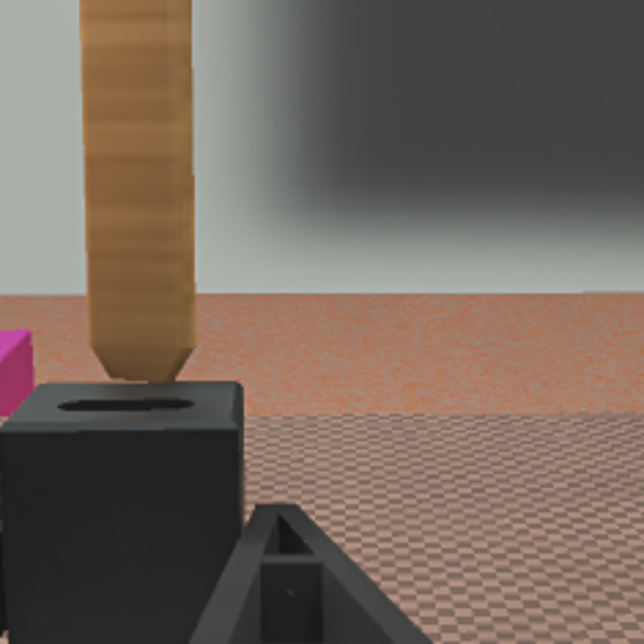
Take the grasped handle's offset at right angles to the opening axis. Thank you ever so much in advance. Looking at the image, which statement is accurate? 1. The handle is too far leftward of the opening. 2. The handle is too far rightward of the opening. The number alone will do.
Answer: 2
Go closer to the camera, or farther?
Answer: Closer.
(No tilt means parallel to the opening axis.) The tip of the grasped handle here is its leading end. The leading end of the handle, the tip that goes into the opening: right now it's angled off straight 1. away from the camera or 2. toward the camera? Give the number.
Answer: 2
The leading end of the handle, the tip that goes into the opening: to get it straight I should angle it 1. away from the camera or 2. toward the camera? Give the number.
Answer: 1
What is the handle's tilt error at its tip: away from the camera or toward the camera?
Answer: The tip is off by 2° toward the camera.
